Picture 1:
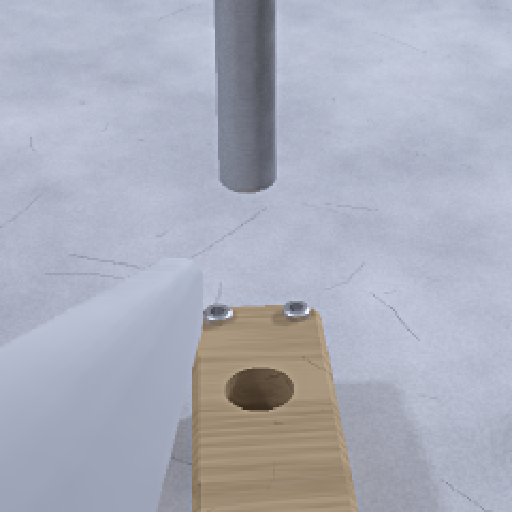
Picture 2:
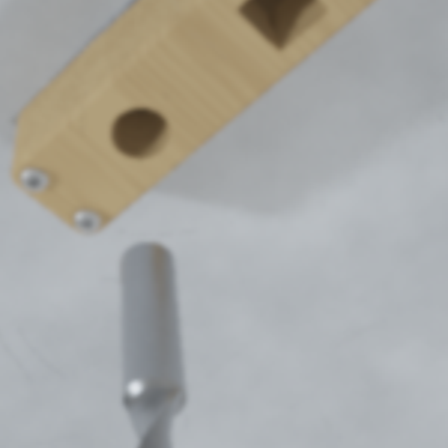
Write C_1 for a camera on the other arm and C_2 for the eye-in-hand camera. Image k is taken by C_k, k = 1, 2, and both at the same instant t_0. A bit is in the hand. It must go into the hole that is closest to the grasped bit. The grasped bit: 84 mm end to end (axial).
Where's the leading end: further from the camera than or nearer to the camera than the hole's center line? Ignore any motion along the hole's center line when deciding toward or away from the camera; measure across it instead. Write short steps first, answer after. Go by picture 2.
Picture 2: leading end at x=147, y=260, hole at x=140, y=133
Picture 1: leading end at x=247, y=182, hole at x=259, y=388
Let g be the gap along the axis, d the offset away from picture 2's camera, and s the offset to the right in picture 2
s ≈ 0.0 mm
In picture 2 it looks 23.9 mm out along the axis: 0.51 g + 0.86 d = 23.9
In picture 1 it looks 35.6 mm out along the axis: 0.8 g + 0.38 d - 0.46 s = 35.6
Solving: g = 43.6 mm, d = 2.0 mm
Answer: further
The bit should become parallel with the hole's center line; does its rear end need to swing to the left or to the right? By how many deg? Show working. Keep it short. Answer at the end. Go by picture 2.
Leading end at x=147, y=260
30 mm back along its center line: x=153, y=370
If it were straight, that would be at x=153, y=370
The difference has a component of 0.0 px to the left
At about 6.05 px/mm, that's 0.0 / 6.05 = 0.0 mm
Its rear end leans asin(0.0 / 30) = 0° that way
Answer: 0°
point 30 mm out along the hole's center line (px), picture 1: x=258, y=251
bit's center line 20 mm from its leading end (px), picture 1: x=246, y=78
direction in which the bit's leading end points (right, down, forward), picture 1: [-0.01, 0.93, 0.37]
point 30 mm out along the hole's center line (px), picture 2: x=144, y=210
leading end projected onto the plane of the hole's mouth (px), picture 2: x=140, y=142
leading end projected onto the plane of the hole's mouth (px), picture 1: x=250, y=384
